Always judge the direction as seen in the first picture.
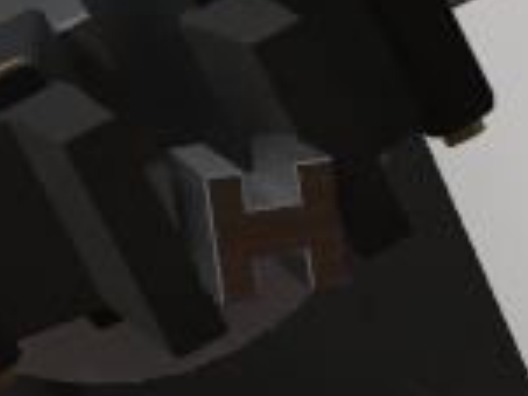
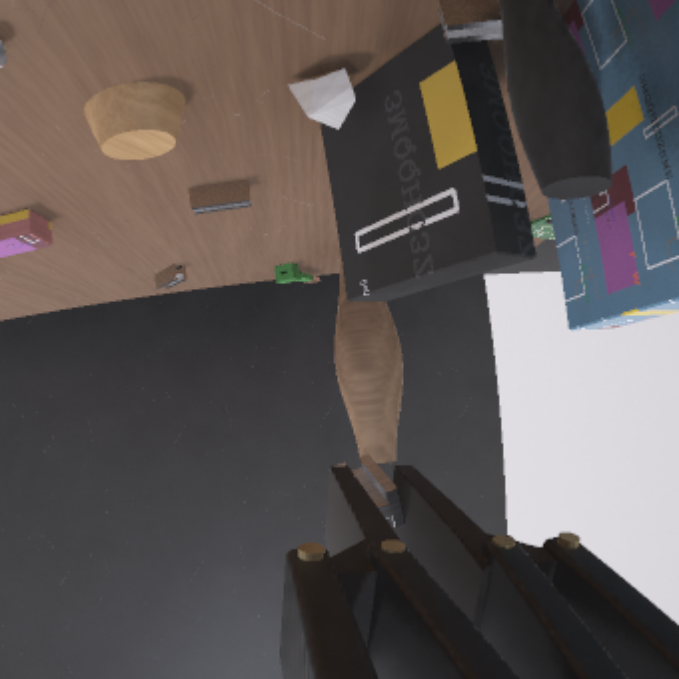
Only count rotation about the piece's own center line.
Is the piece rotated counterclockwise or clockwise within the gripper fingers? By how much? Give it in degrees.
clockwise, 19°
